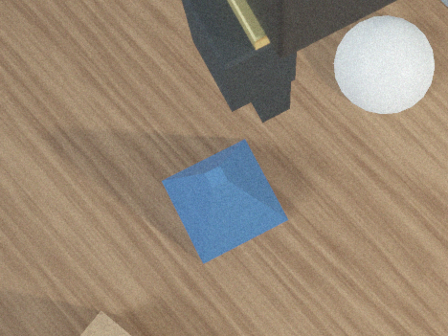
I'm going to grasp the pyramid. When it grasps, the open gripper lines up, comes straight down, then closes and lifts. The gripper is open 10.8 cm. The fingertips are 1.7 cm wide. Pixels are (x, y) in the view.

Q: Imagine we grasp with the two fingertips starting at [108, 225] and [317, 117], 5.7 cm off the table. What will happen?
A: The fingers miss it, and close on air.
